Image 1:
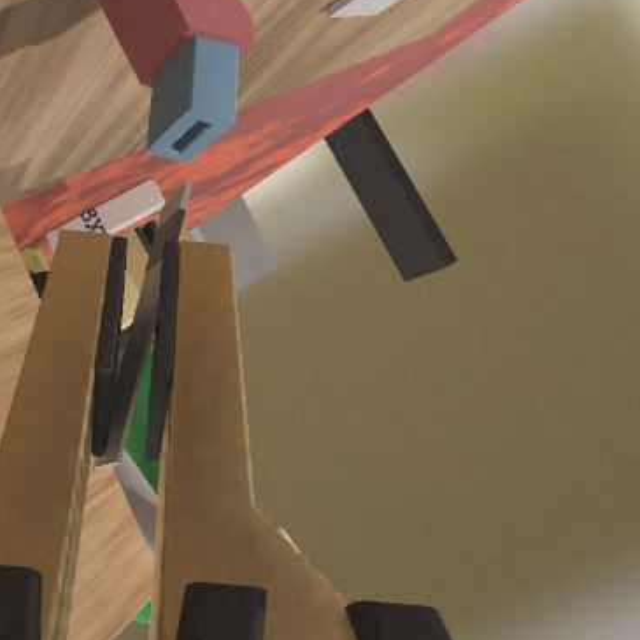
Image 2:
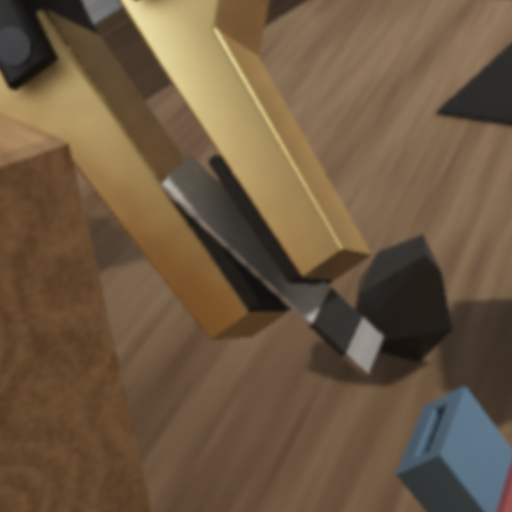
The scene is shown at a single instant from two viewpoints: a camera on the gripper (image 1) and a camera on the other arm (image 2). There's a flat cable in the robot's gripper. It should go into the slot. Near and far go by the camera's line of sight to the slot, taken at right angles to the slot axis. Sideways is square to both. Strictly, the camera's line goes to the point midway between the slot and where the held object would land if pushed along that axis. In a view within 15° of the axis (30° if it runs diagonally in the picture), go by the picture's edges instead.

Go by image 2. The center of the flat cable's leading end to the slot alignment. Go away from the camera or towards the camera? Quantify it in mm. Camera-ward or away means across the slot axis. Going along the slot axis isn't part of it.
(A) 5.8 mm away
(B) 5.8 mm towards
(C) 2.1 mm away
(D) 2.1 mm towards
B
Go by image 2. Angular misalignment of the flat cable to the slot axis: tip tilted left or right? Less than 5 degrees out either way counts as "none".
Right
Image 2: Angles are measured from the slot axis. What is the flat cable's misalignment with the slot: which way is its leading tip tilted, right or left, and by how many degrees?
Right, 9 degrees
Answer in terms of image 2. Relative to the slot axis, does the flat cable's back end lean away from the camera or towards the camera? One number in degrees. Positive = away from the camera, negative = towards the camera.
5
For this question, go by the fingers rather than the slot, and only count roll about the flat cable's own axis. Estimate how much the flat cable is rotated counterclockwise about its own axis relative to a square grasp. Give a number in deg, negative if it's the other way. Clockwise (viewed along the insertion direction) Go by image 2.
-15
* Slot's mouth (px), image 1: (188, 138)
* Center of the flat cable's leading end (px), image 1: (177, 195)
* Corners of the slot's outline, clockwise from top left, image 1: (167, 150), (198, 121), (211, 124), (179, 153)
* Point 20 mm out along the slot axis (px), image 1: (179, 268)
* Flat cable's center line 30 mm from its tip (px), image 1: (117, 421)
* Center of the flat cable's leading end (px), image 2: (373, 356)
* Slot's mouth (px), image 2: (431, 429)
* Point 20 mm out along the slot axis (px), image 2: (343, 316)
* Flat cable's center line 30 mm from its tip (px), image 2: (205, 197)
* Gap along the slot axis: 11.5 mm
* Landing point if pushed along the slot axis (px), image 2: (421, 418)
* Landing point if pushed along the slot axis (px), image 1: (182, 121)
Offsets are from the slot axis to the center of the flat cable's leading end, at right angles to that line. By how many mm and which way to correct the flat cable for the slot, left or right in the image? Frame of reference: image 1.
1.1 mm right
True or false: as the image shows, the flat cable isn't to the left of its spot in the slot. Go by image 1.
False
